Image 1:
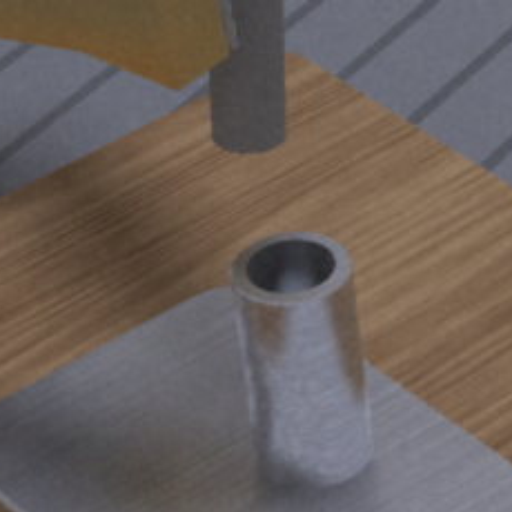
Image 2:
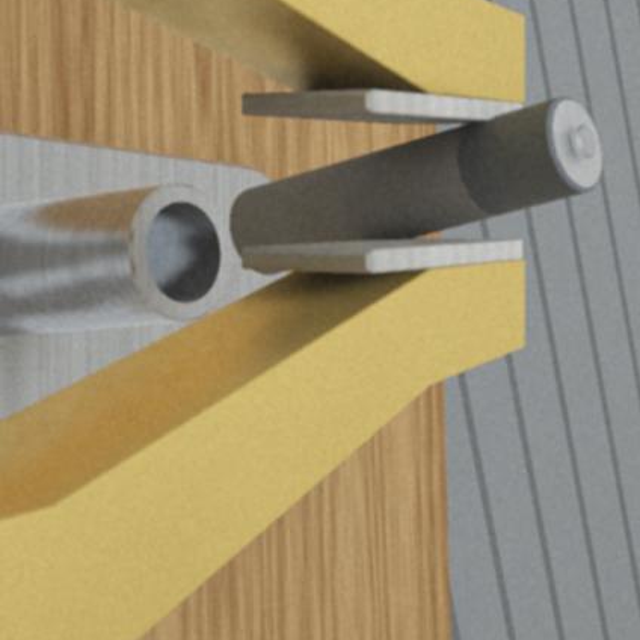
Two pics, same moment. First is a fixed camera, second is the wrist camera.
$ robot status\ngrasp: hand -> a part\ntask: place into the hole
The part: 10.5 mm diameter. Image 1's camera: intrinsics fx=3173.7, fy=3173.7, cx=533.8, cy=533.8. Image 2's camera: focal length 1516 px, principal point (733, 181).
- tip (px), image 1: (249, 137)
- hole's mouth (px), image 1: (290, 266)
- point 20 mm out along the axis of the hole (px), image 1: (275, 149)
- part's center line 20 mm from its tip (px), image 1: (245, 7)
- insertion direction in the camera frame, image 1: [0.05, 0.75, 0.66]
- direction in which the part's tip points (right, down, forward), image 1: [-0.02, 0.81, 0.58]
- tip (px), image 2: (259, 232)
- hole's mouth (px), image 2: (184, 252)
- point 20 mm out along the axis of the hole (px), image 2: (311, 239)
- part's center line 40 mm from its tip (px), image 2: (545, 152)
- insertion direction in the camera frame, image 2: [-0.91, 0.10, 0.40]
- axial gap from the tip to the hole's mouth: 18.4 mm
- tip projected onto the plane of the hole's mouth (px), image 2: (141, 244)
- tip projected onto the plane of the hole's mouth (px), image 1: (263, 243)
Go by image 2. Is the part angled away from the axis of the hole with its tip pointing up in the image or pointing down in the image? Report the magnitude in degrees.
down, 7 degrees
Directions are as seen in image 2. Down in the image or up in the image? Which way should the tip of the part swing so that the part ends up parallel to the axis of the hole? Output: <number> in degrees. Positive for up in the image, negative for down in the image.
7
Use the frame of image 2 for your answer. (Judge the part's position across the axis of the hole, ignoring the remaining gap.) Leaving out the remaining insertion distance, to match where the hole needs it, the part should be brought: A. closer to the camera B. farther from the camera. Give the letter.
B
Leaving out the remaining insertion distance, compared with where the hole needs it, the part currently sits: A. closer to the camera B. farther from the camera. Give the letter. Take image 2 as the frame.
A
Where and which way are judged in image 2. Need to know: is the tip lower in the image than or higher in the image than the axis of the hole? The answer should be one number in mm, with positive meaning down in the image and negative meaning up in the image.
-1.5
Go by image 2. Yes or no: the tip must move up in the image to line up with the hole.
no
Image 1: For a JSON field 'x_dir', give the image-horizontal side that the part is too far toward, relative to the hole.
left
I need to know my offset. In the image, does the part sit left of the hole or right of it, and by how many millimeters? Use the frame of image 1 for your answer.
Left of it, 3.4 mm
